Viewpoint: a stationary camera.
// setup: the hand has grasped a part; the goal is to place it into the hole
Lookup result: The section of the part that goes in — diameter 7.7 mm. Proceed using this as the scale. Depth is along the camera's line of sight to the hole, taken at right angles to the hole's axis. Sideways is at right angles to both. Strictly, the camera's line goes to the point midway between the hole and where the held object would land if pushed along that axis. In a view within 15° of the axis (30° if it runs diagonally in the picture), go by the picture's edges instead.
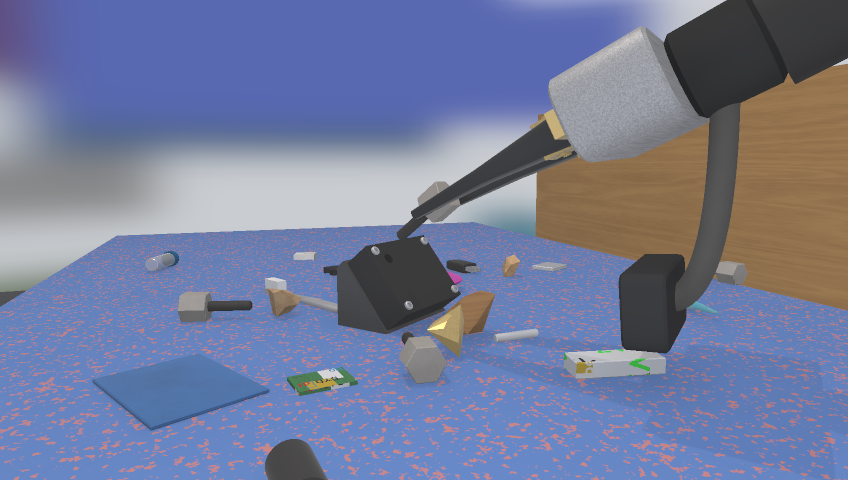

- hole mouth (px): (388, 258)
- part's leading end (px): (399, 236)
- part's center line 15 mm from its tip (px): (413, 224)
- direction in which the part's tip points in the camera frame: [-0.66, 0.57, 0.50]
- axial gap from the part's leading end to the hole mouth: 1.83 cm
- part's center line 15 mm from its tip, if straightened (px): (413, 224)
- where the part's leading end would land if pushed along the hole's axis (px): (383, 251)
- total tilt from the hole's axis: 0°
